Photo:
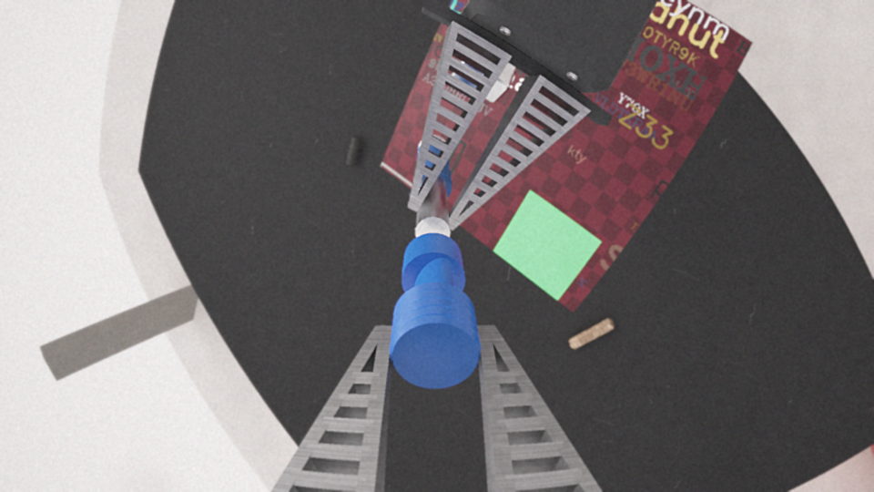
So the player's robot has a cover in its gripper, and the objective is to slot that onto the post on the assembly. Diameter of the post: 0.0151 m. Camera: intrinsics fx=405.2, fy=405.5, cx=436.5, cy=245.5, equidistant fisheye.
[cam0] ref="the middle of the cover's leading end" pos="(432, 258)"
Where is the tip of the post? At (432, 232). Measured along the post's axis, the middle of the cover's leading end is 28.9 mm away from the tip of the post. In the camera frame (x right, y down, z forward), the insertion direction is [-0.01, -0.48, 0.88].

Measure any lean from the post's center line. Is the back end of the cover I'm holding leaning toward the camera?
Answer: Yes.
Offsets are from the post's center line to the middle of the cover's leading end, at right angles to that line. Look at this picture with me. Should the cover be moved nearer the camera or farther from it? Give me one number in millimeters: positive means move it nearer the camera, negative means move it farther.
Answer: -4 mm
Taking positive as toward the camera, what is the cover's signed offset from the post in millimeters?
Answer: +4 mm
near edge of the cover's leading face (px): (432, 232)
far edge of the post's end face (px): (432, 247)
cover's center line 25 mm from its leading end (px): (433, 293)
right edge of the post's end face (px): (450, 232)
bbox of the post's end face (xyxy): [415, 217, 449, 247]
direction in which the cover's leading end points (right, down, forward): [-0.02, -0.40, 0.91]
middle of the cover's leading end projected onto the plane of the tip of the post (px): (432, 224)
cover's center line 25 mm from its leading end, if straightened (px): (432, 299)
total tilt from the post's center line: 5.0°
